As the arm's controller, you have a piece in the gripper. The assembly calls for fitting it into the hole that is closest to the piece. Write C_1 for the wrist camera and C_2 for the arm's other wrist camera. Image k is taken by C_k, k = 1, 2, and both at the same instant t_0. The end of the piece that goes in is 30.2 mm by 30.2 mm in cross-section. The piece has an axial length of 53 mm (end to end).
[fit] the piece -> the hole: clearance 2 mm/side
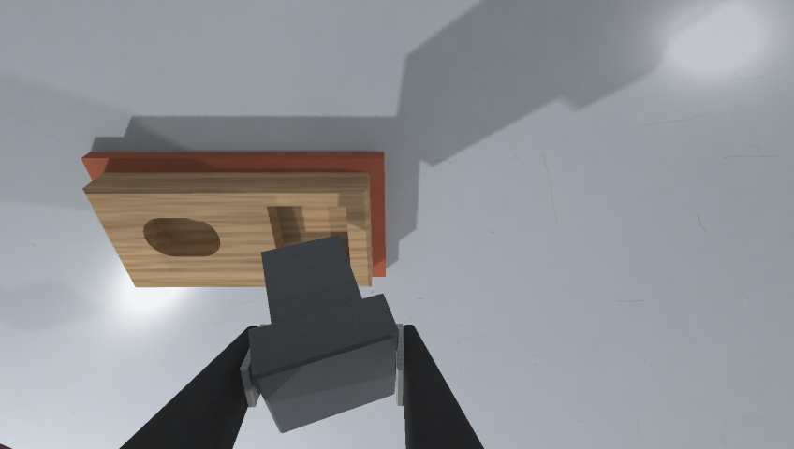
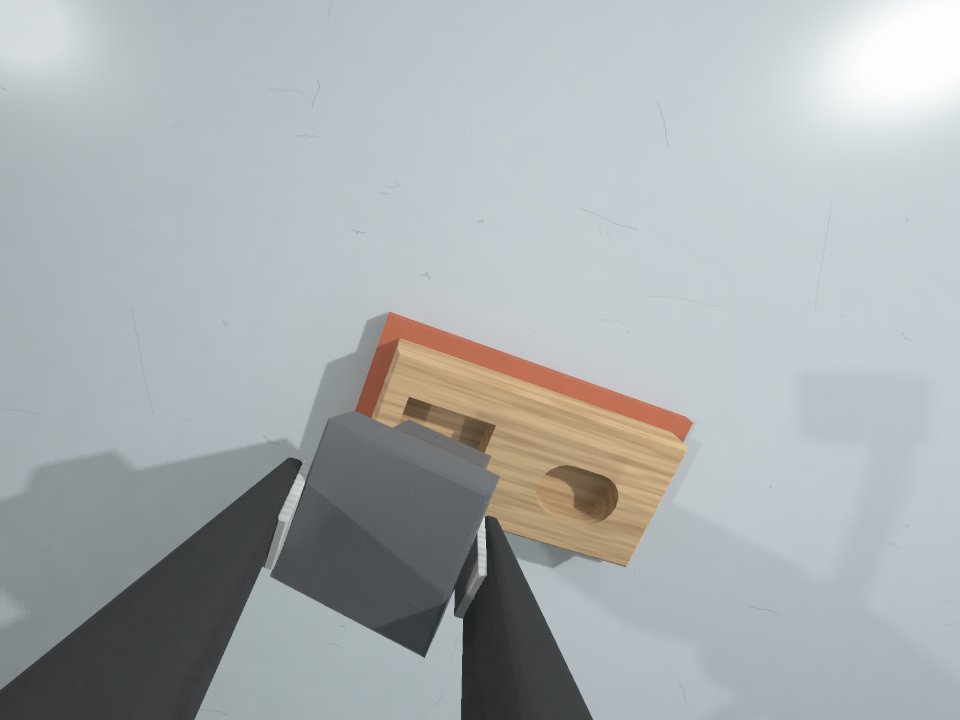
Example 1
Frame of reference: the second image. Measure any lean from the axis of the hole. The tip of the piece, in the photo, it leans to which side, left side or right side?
right

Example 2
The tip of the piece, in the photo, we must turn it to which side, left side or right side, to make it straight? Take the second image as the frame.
left

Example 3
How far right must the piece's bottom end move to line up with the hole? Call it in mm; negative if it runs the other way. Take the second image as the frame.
1.5

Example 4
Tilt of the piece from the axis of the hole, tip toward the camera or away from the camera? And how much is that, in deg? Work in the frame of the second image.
14.4° away
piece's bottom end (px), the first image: (306, 268)
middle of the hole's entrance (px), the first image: (311, 237)
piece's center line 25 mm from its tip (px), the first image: (318, 317)
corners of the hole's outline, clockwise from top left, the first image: (266, 206), (345, 206), (350, 265), (279, 265)
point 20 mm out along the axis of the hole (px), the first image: (302, 266)
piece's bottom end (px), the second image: (433, 478)
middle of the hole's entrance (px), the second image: (437, 451)
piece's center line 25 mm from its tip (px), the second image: (410, 501)
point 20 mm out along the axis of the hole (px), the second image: (438, 478)
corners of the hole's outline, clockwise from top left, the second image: (408, 396), (496, 425), (463, 502), (378, 477)
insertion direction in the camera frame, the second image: [-0.08, -0.26, 0.96]
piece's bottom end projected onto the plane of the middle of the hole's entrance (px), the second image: (433, 450)
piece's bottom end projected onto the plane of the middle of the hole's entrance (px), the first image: (314, 237)
